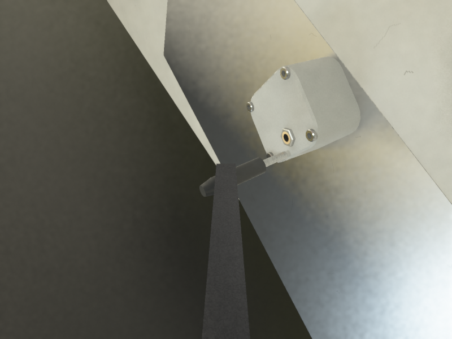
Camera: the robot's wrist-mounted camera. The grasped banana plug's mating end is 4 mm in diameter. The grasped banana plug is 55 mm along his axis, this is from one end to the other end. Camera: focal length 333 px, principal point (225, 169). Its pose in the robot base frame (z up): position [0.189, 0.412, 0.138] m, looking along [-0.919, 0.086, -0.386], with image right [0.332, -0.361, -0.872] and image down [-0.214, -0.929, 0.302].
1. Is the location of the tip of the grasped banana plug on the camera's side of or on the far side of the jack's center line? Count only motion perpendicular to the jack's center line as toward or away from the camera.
far side
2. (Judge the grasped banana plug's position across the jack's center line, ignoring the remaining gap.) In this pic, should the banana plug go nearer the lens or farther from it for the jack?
Nearer
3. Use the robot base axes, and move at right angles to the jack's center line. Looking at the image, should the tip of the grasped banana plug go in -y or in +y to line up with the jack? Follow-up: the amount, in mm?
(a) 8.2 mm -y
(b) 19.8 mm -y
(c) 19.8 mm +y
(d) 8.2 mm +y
d
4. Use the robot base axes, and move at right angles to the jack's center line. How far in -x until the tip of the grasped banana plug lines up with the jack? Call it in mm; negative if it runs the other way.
-4.1
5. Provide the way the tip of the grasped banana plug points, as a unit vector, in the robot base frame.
[-0.06, 0.07, -1.00]
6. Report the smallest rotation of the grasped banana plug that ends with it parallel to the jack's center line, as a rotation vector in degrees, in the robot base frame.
[-4, -3, 0]
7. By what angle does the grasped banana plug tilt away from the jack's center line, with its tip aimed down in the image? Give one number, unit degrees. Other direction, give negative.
-4
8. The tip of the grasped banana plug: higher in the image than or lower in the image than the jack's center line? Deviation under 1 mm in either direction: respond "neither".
lower
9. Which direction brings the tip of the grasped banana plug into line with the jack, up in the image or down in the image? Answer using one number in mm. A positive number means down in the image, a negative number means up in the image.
-8.6
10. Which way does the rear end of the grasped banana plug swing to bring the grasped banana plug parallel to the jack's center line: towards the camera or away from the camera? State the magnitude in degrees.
away, 4°
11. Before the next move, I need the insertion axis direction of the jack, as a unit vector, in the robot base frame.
[0.00, 0.00, -1.00]
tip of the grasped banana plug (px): (285, 154)
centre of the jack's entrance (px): (286, 137)
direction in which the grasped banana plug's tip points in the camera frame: [0.83, -0.35, 0.44]
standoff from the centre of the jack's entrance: 1.5 mm
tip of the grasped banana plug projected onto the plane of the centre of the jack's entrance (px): (287, 153)
